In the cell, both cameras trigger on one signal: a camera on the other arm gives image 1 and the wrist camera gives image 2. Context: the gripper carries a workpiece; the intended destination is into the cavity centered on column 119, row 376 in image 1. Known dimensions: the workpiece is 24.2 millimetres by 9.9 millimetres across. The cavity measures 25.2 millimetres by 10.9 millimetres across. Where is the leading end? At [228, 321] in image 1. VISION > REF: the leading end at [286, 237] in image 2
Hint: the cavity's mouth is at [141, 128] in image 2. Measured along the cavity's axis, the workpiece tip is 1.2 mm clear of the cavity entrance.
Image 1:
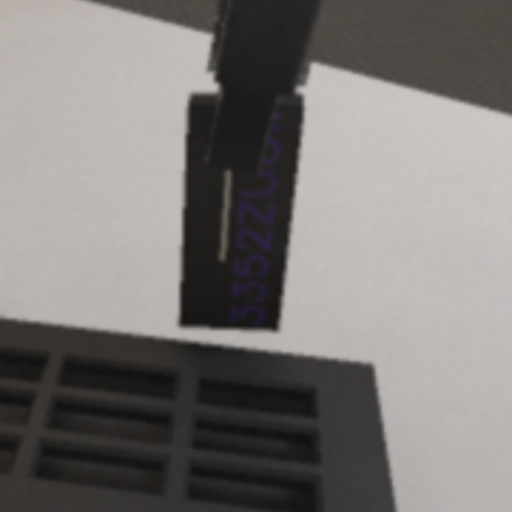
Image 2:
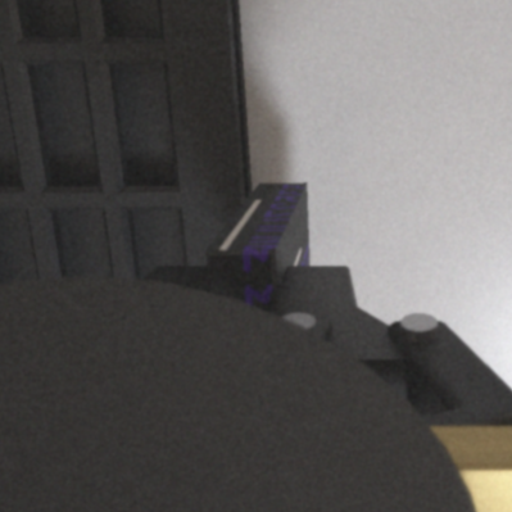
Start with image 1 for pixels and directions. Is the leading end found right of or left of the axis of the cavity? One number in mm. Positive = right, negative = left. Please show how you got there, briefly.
Leading end at [228, 321], cavity at [119, 376]
Gap along the axis ≈ 1.2 mm
Pushed straight in, it lands at [228, 325]
Its miss has a component of 100.3 px right
Scale that way ≈ 4.25 px/mm
Offset = 100.3 / 4.25 = 23.6 mm
=> +23.6

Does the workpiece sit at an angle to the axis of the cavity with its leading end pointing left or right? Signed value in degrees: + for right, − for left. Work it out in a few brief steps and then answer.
Leading end at [228, 321]
30 mm back along its center line: [238, 202]
If it were straight, that would be at [249, 204]
The difference has a component of 11.7 px left
At about 4.48 px/mm, that's 11.7 / 4.48 = 2.6 mm
Its rear end leans asin(2.6 / 30) = 5° that way, so its leading end points right
=> +5

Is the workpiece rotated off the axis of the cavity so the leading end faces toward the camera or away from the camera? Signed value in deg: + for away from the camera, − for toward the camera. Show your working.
If it were straight, the workpiece would be seen about 61° from end-on
It's seen about 62° from end-on
Its rear end leans 62 - 61 = 1° away from the camera, so its leading end points toward the camera
=> -1

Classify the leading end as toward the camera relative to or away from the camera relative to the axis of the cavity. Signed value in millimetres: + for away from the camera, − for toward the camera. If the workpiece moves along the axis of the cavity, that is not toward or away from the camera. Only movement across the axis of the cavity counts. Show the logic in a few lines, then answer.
Image 1: leading end at [228, 321], cavity at [119, 376]
Image 2: leading end at [286, 237], cavity at [141, 128]
Let g be the gap along the axis, d the offset away from image 1's camera, and s the offset to the right in image 1
s ≈ 23.6 mm
In image 1 it looks 15.8 mm out along the axis: 0.83 g + 0.55 d - 0.04 s = 15.8
In image 2 it looks -11.0 mm out along the axis: 0.37 g - 0.8 d + 0.48 s = -11.0
Solving: g = 1.3 mm, d = 28.5 mm
=> +28.5
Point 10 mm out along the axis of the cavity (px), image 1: [123, 338]
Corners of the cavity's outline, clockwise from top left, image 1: [68, 357], [177, 370], [173, 397], [60, 383]
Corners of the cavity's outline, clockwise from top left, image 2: [106, 65], [162, 65], [174, 187], [122, 187]
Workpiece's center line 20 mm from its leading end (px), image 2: [273, 265]
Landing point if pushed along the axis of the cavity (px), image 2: [286, 236]

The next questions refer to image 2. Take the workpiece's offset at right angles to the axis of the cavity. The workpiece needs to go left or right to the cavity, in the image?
Left

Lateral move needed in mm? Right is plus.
-28.4 mm
